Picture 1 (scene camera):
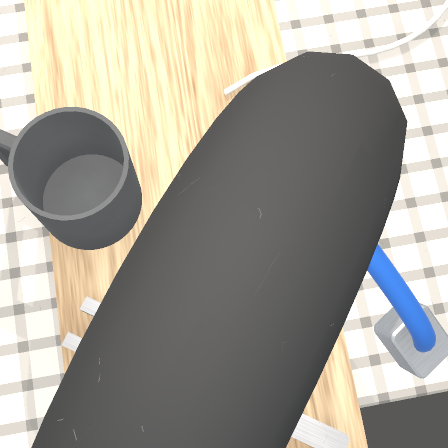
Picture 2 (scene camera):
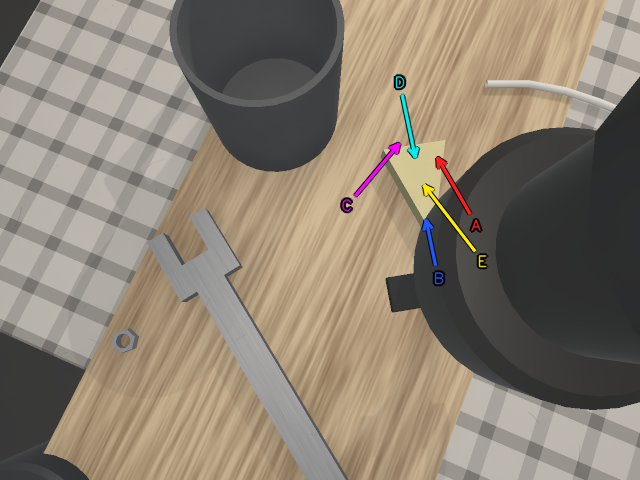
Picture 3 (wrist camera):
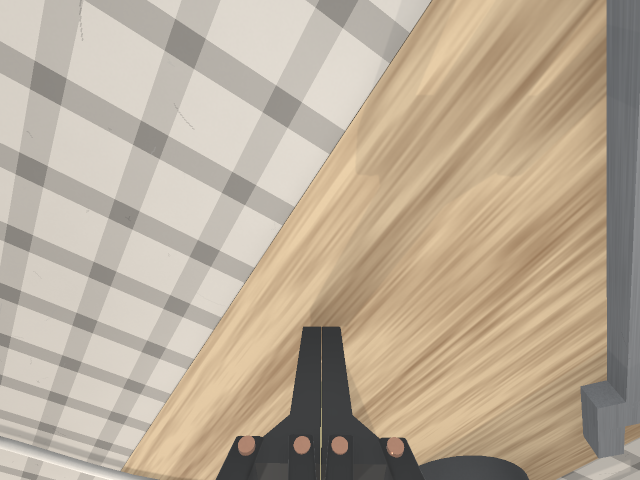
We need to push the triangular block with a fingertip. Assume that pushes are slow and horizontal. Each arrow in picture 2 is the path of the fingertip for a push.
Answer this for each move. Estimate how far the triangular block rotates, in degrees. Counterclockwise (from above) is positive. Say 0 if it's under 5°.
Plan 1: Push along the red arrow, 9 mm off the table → 19
